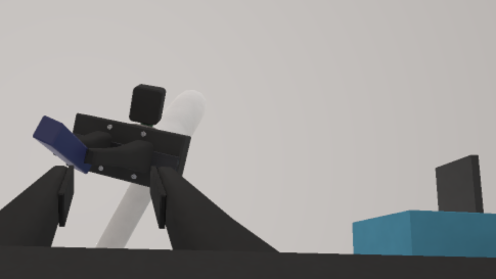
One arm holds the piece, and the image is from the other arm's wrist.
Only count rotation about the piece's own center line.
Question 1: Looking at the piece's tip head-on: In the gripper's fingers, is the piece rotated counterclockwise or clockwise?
Clockwise

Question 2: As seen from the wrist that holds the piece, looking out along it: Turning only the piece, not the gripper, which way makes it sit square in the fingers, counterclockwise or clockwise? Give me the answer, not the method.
Clockwise
